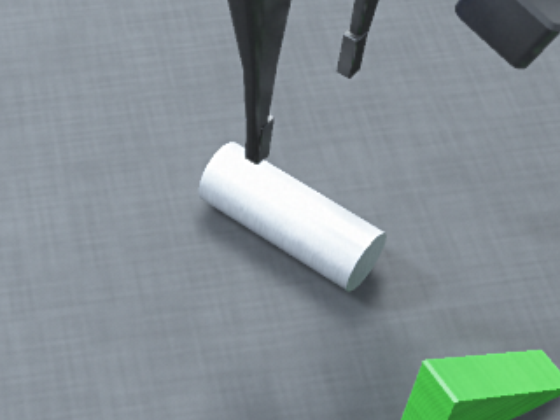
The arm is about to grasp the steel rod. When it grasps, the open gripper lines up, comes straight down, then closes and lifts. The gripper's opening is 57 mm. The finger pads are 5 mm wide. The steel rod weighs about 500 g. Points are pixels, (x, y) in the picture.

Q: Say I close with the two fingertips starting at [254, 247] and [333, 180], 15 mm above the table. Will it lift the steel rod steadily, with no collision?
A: Yes.
